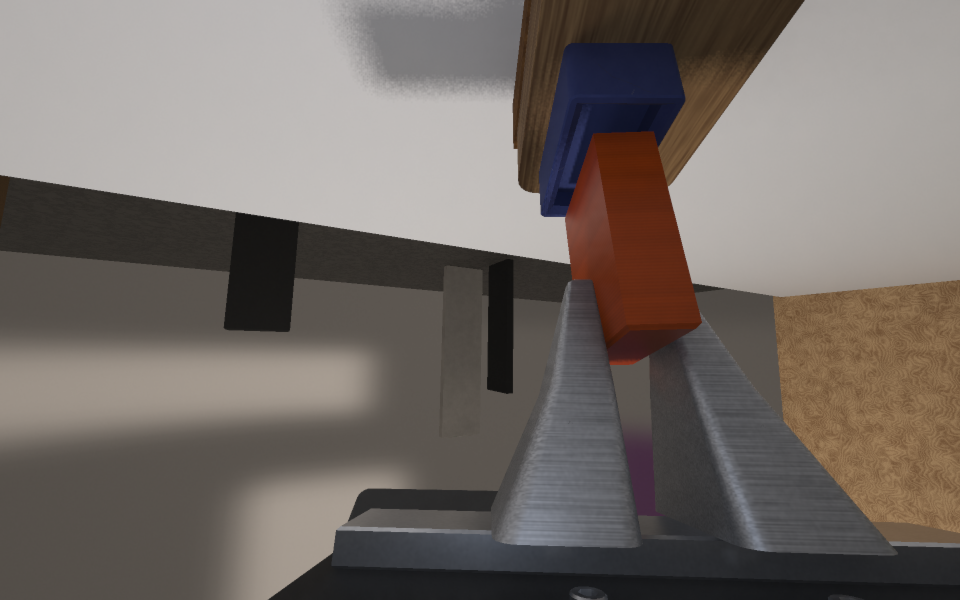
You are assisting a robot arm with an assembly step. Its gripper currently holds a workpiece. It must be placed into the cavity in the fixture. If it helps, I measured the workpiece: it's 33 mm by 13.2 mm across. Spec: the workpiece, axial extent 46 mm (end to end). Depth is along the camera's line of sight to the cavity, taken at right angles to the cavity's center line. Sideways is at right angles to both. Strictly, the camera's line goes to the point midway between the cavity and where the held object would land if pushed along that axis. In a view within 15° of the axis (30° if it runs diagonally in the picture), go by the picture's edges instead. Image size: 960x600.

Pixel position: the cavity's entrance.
[598, 170]

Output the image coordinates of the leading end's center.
[601, 179]

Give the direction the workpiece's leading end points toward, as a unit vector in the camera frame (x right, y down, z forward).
[-0.02, -0.93, 0.37]

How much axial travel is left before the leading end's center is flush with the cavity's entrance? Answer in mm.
1.6 mm

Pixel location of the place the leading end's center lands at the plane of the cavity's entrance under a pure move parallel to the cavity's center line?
[601, 174]

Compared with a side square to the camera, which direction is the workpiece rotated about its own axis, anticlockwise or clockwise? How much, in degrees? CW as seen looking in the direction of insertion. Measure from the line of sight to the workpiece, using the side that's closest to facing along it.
21.6° clockwise

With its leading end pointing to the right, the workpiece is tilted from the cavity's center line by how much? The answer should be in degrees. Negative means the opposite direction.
-2.3

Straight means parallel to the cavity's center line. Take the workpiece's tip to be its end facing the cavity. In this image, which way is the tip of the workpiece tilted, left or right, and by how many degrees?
Left, 2.3 degrees

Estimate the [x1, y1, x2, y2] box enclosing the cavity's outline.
[553, 110, 663, 211]

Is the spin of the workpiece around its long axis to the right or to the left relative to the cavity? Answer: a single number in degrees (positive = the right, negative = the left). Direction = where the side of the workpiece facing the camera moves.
-0.8

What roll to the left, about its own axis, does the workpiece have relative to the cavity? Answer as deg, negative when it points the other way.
0.8

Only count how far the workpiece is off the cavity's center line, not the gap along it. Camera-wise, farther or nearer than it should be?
Farther

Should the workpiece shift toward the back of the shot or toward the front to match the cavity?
Toward the front
